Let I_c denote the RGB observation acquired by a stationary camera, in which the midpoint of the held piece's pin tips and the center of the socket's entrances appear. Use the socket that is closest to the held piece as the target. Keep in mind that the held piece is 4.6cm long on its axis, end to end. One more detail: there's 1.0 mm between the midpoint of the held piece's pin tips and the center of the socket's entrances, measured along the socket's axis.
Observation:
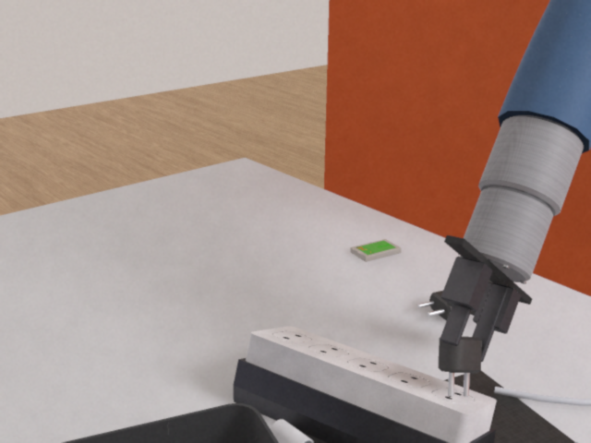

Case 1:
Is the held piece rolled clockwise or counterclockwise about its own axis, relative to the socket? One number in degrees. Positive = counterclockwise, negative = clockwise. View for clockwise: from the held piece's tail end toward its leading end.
-17

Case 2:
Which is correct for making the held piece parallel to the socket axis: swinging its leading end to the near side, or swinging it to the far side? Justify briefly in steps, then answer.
If it were straight, the held piece would be seen about 75° from end-on
It's seen about 86° from end-on
Its tail end leans 86 - 75 = 11° to the far side, so its leading end points to the near side
Answer: far side

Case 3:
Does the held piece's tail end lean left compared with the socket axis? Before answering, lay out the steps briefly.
Leading end at [458, 396]
30 mm back along its center line: [460, 356]
If it were straight, that would be at [467, 358]
The difference has a component of 7.6 px left
At about 1.34 px/mm, that's 7.6 / 1.34 = 5.7 mm
Its tail end leans asin(5.7 / 30) = 11° that way, so its leading end points right
Answer: yes

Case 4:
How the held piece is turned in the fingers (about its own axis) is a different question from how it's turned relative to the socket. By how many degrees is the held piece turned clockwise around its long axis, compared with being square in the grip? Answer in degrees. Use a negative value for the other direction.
10

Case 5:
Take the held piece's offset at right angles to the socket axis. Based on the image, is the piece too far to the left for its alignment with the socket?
No
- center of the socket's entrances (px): [453, 395]
